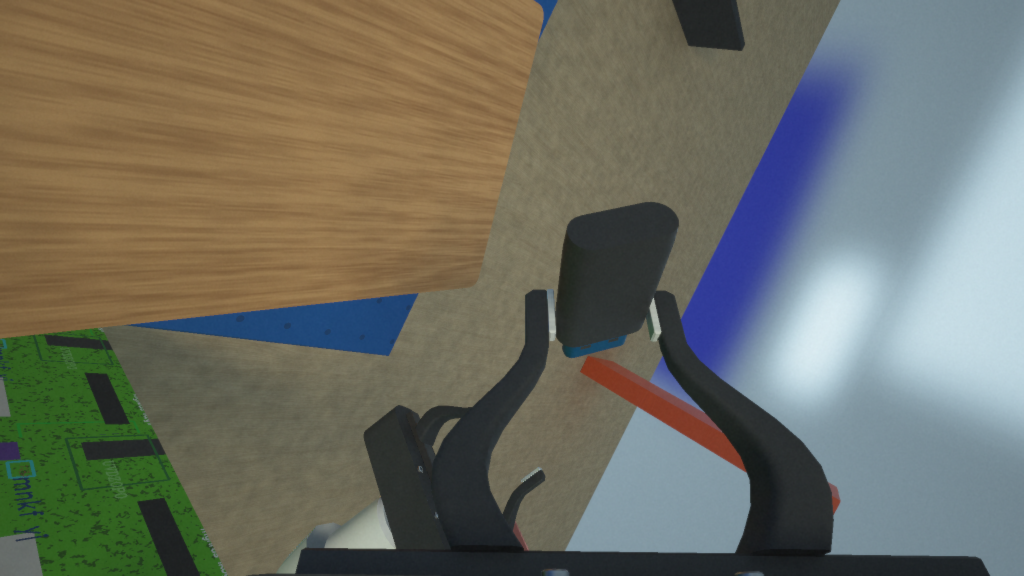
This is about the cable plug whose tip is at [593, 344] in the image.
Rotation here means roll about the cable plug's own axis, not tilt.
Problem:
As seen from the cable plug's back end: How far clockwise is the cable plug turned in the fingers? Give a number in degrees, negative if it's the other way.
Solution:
-17
